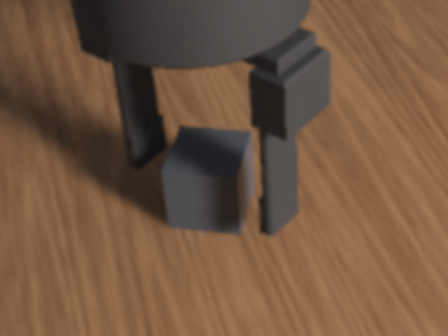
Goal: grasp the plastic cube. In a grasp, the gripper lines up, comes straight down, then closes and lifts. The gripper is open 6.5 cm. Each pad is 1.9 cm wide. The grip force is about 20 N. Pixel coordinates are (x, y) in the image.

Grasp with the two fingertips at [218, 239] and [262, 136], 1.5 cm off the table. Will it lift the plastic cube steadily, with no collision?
Yes.
